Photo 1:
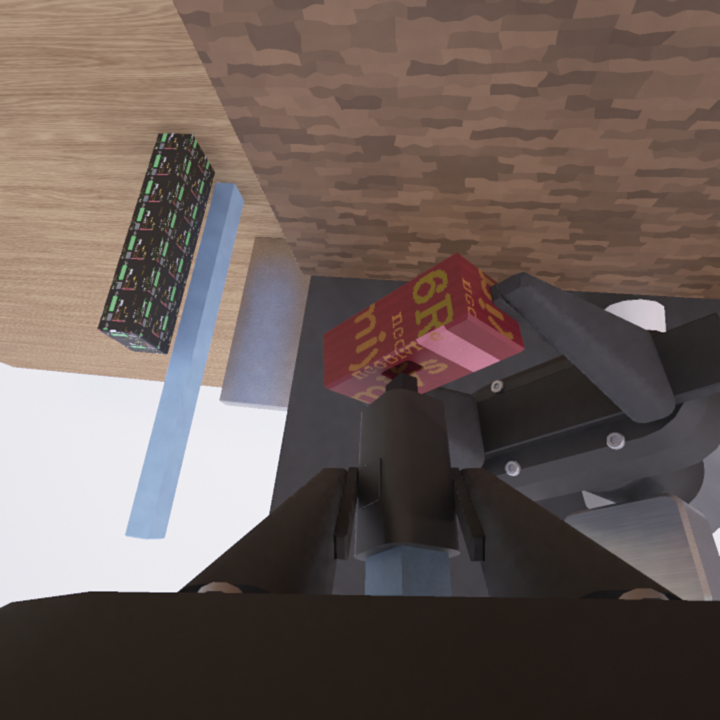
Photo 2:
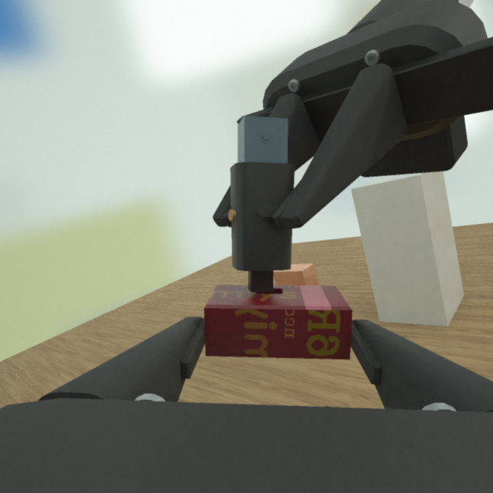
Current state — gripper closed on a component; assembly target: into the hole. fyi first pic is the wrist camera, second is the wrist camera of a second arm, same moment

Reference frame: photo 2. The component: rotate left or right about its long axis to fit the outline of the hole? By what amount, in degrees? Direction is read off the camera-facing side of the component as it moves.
Left, 16 degrees
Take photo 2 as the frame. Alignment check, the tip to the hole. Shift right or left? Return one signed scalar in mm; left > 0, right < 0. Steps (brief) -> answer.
Tip at (260, 290), hole at (269, 290)
Gap along the axis ≈ 0.9 mm
Pushed straight in, it lands at (260, 293)
Its miss has a component of 8.8 px left
Scale that way ≈ 3.07 px/mm
Offset = 8.8 / 3.07 = 2.9 mm
=> -2.9
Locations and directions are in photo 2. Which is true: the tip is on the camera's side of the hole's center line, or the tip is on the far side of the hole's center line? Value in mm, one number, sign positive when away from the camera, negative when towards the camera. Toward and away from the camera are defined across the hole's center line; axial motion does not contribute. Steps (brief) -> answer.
Photo 2: tip at (260, 290), hole at (269, 290)
Photo 1: tip at (401, 381), hole at (402, 370)
Let g be the gap along the axis, d the offset away from photo 2's camera, and s the offset to the right in photo 2
s ≈ -2.9 mm
In photo 2 it looks 0.1 mm out along the axis: 0.95 g + 0.3 d = 0.1
In photo 1 it looks 2.6 mm out along the axis: 0.89 g - 0.35 d - 0.28 s = 2.6
Solving: g = 1.0 mm, d = -2.7 mm
=> -2.7
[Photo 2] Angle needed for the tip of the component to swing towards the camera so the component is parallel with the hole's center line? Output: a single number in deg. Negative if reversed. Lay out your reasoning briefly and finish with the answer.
Tip at (260, 290)
50 mm back along its center line: (261, 132)
If it were straight, that would be at (260, 128)
The difference has a component of 2.7 px away from the camera
At about 0.52 px/mm, that's 2.7 / 0.52 = 5.2 mm
Its back end leans asin(5.2 / 50) = 6° that way, so its tip points towards the camera
=> -6
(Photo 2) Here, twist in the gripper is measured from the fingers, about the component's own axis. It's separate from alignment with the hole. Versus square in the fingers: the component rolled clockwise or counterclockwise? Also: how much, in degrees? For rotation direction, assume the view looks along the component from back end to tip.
Clockwise, 32 degrees
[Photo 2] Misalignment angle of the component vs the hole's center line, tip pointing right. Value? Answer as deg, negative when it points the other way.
0
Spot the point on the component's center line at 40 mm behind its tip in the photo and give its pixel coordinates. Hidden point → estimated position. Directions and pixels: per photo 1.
(405, 559)
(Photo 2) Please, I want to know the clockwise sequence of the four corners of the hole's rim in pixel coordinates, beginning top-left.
(256, 288), (281, 288), (282, 293), (256, 293)
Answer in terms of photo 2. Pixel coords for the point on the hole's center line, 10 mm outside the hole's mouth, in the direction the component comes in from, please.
(269, 261)
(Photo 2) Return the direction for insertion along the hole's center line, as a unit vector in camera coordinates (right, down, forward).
[0.01, 0.98, 0.18]
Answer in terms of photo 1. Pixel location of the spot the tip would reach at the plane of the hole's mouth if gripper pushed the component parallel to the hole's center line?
(400, 378)
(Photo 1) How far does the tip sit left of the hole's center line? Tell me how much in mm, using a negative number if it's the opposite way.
0.5
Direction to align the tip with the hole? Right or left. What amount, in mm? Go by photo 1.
Right, 0.5 mm
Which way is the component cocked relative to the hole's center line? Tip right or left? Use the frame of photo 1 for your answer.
Right
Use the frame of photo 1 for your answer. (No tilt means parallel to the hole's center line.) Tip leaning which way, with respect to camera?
Away from the camera.
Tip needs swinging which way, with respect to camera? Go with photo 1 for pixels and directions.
Toward the camera.
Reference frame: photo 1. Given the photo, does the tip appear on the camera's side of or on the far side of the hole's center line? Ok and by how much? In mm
Far side, 3.9 mm
